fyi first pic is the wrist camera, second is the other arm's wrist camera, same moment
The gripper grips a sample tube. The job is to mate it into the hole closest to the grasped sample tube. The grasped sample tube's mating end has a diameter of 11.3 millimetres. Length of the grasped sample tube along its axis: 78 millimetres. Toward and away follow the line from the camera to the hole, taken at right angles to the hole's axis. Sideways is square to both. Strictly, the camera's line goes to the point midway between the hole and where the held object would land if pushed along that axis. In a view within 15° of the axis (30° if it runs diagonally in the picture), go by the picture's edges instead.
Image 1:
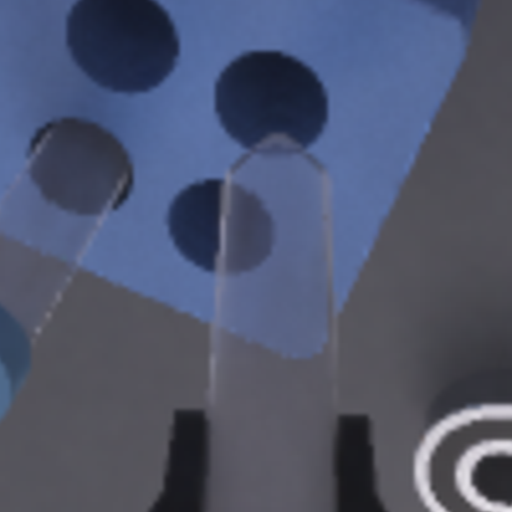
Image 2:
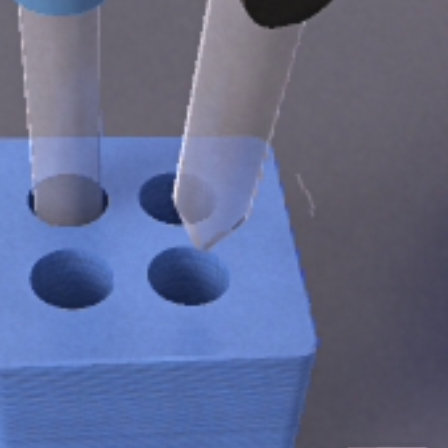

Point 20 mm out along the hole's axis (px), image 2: [197, 174]
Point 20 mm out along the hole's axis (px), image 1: [230, 191]
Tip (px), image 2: [202, 243]
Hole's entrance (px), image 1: [270, 104]
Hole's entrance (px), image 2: [189, 275]
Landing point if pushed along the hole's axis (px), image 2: [198, 286]
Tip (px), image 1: [278, 143]
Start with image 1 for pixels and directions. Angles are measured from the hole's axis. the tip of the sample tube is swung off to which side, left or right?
left
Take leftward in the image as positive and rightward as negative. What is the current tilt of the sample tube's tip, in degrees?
11°
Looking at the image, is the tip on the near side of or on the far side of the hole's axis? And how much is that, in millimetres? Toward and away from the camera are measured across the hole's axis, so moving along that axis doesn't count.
1.3 mm to the near side
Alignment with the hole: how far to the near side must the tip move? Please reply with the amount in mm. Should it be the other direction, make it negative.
-1.3
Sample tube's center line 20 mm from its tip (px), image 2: [223, 152]
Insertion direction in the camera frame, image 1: [0.22, -0.58, 0.79]
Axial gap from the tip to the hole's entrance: 9.2 mm
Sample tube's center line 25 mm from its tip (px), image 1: [275, 271]
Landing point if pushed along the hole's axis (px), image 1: [295, 104]
